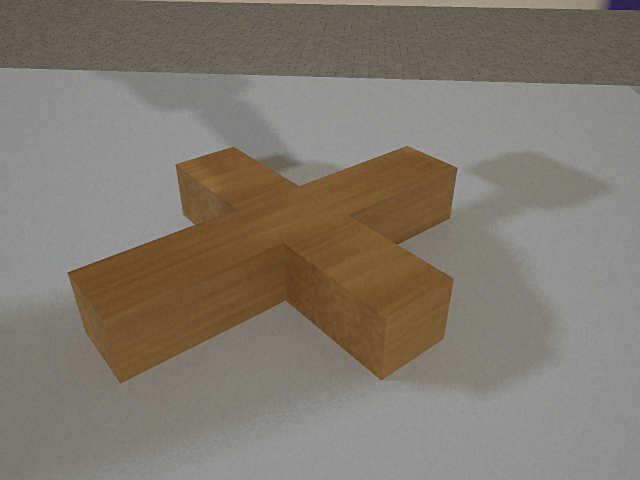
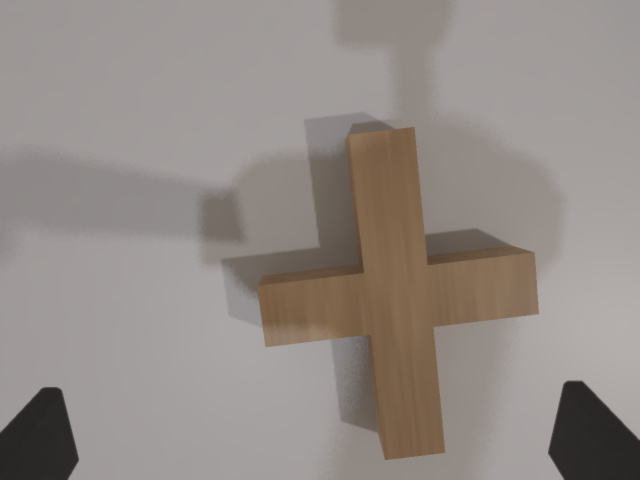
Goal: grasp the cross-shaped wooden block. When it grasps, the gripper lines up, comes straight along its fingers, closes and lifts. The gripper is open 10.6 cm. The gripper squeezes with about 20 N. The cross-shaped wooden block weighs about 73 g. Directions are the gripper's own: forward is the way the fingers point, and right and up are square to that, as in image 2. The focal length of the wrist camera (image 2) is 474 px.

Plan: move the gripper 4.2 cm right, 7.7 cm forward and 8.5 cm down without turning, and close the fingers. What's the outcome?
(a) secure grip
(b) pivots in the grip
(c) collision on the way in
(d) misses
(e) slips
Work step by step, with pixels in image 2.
Open fingertips: (289, 447) and (531, 444)
Their height above the table: 1.1 cm
Way in: clear.
The fingers overlap it by 1.0 cm from their tips.
Width at the pads: 2.5 cm
Once gripped, the pads press on it head-on.
Weight: about 73 g
Center of mass: (394, 294)
The pads can hold that.
Answer: a

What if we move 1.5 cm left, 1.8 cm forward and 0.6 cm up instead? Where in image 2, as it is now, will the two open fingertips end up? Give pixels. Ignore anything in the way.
(38, 354) and (463, 349)

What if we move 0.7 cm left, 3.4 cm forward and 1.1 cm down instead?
(109, 369) and (470, 365)
